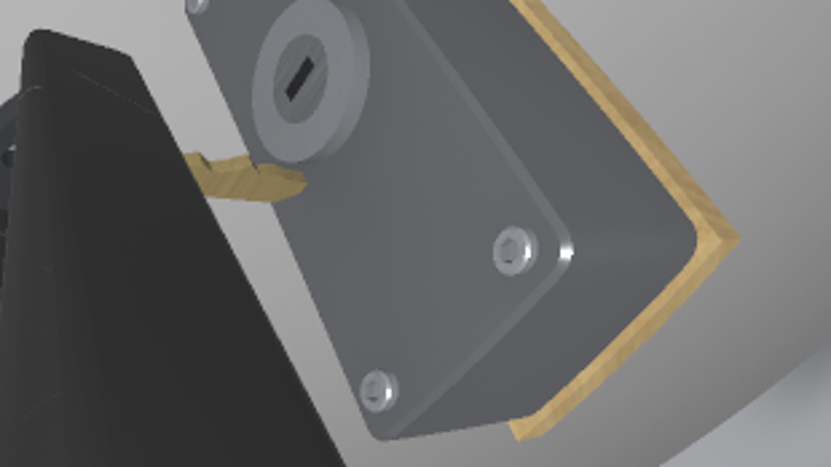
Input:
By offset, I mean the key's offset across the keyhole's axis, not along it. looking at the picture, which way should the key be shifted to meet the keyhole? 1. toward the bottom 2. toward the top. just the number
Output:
2

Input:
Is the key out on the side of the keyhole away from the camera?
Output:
No
